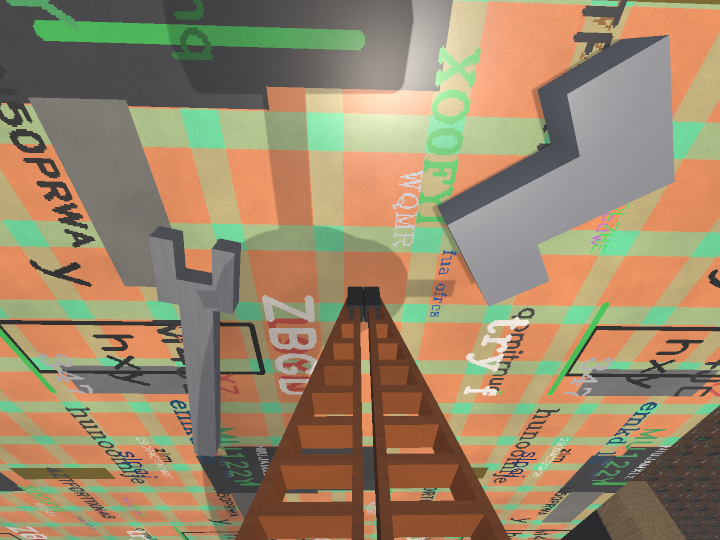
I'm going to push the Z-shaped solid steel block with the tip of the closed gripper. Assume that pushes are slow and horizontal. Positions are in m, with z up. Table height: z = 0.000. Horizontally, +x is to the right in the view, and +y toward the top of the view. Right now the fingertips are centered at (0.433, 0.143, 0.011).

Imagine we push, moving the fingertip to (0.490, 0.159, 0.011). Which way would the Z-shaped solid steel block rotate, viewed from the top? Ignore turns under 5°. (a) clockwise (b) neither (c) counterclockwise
c

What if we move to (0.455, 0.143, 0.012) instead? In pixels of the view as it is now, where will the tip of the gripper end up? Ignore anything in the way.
(408, 295)

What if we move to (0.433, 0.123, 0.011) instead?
(363, 324)

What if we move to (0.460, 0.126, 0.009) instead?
(415, 316)
